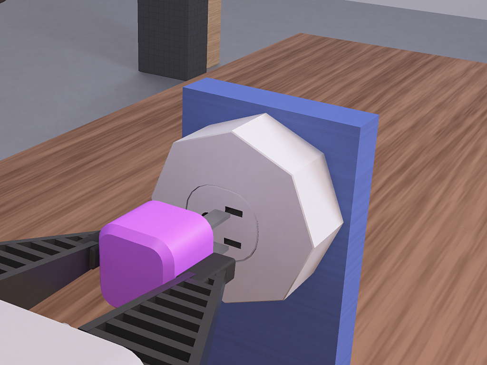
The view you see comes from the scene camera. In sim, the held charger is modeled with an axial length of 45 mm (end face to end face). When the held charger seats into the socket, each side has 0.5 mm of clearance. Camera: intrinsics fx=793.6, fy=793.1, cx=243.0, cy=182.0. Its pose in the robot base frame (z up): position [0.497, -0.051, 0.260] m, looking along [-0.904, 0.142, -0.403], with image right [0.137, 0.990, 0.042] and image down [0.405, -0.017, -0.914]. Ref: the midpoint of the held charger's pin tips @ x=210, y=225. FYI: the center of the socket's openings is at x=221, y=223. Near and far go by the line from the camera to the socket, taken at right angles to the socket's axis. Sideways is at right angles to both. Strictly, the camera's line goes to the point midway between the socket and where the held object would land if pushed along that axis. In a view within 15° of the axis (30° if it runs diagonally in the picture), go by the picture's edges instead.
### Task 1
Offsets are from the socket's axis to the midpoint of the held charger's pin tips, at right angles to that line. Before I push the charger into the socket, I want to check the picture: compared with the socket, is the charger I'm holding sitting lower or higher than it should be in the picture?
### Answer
higher
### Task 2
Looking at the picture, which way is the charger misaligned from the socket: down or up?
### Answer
Up
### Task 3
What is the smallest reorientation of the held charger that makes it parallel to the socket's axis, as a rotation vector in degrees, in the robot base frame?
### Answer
[0, 1, -1]
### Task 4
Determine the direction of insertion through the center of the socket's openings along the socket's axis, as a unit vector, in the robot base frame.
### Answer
[-0.78, 0.63, 0.00]
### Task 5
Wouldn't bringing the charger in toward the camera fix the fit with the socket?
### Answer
No
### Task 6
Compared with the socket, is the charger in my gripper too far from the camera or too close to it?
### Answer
It's too close to the camera.
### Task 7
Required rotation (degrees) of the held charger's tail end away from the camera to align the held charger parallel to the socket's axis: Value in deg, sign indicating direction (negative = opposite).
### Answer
+1
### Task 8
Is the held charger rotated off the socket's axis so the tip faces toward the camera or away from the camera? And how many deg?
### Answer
1° away
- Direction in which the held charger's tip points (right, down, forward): [0.51, -0.32, 0.80]
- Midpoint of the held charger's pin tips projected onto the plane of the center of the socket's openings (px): x=221, y=217
